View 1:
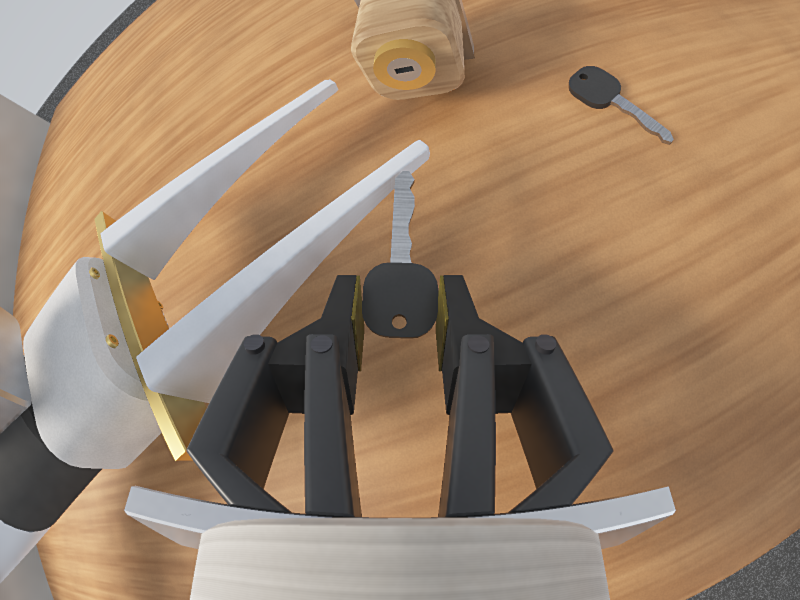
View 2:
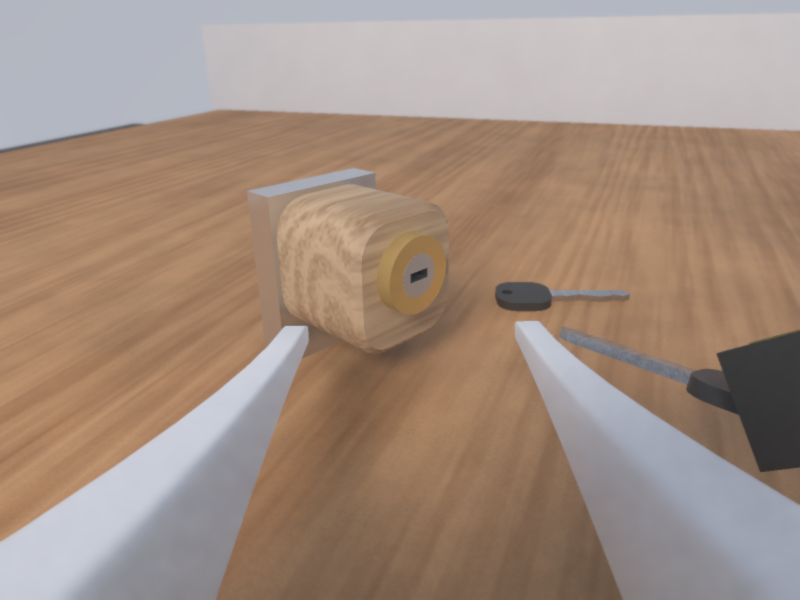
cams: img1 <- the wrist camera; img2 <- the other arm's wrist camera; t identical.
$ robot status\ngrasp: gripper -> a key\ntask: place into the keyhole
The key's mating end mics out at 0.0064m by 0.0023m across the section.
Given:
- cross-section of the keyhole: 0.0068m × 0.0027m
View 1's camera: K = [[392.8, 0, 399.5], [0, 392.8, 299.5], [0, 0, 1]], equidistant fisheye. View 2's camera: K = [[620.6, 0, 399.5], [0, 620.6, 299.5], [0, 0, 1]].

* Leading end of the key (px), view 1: (405, 172)
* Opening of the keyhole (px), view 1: (404, 69)
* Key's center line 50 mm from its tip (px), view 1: (398, 335)
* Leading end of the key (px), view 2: (562, 331)
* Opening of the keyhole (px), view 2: (418, 275)
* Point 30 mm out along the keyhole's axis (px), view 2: (509, 306)
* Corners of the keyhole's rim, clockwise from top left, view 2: (410, 274), (427, 267), (427, 276), (410, 283)
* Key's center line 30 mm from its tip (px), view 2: (695, 378)
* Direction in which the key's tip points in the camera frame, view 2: [-0.71, -0.27, 0.64]
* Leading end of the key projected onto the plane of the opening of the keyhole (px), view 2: (423, 282)
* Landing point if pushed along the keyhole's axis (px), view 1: (411, 73)
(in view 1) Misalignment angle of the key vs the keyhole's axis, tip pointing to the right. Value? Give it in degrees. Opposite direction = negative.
-0.6
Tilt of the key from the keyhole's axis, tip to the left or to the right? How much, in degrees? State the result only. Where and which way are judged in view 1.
Left, 0.6°
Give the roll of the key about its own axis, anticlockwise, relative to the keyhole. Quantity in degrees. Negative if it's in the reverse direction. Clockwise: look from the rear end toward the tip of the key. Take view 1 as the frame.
-18.2
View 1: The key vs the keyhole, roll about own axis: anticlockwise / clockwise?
Clockwise
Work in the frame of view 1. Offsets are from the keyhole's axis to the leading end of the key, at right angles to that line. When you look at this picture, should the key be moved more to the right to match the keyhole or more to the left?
left
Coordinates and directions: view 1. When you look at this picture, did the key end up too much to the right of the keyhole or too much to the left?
right
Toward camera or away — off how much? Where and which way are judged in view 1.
1.9 mm away from the camera.
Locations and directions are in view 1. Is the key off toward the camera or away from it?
away
